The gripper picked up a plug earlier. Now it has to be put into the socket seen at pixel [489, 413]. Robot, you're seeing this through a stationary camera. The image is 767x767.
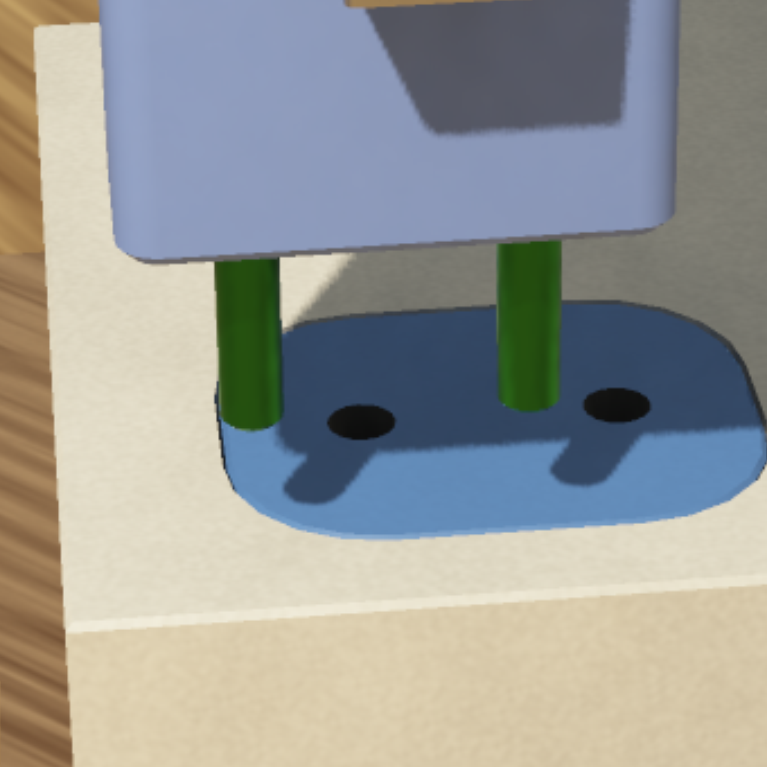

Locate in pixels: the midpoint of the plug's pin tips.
(390, 409)
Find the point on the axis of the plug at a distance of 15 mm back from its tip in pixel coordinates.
(387, 216)
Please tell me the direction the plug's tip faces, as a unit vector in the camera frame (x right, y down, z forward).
[0.02, 0.89, 0.46]
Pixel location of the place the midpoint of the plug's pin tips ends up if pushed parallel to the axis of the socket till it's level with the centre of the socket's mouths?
(393, 548)
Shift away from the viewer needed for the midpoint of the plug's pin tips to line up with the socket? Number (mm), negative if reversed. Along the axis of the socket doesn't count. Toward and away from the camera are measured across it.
18
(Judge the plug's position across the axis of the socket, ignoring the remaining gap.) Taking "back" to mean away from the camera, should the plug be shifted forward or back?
back
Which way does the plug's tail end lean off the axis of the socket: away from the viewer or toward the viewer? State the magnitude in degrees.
0°
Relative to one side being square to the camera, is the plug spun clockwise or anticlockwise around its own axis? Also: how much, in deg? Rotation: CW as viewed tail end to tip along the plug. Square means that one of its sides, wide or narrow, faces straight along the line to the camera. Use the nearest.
6° anticlockwise
